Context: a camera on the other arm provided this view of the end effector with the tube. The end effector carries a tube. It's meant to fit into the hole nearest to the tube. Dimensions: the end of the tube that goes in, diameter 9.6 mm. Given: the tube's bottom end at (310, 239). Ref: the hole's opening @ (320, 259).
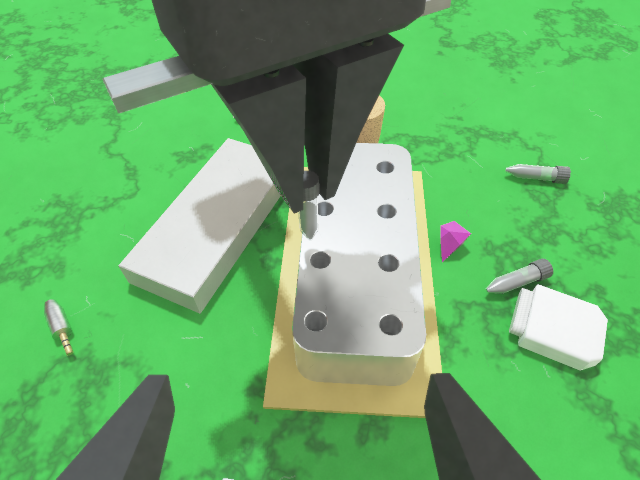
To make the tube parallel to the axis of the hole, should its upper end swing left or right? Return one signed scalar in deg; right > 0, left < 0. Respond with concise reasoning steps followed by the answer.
Bottom at (310, 239)
30 mm back along its center line: (306, 197)
If it were straight, that would be at (308, 199)
The difference has a component of 1.6 px left
At about 2.16 px/mm, that's 1.6 / 2.16 = 0.7 mm
Its upper end leans asin(0.7 / 30) = 1° that way, so its bottom points right
So: 1
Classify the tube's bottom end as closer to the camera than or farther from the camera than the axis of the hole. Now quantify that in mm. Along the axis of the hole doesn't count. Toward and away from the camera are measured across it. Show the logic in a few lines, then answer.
Bottom at (310, 239), hole at (320, 259)
Gap along the axis ≈ 7.1 mm
Pushed straight in, it lands at (310, 247)
Its miss has a component of 12.6 px farther from the camera
Scale that way ≈ 1.56 px/mm
Offset = 12.6 / 1.56 = 8.1 mm
So: Farther, 8.1 mm
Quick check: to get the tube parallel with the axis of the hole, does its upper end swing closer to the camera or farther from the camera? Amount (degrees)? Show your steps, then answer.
If it were straight, the tube would be seen about 37° from end-on
It's seen about 40° from end-on
Its upper end leans 40 - 37 = 3° farther from the camera, so its bottom points closer to the camera
So: Closer, 3°
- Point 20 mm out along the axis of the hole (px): (319, 235)
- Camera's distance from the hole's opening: 24.0 cm
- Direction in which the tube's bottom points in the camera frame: [0.03, 0.64, 0.77]
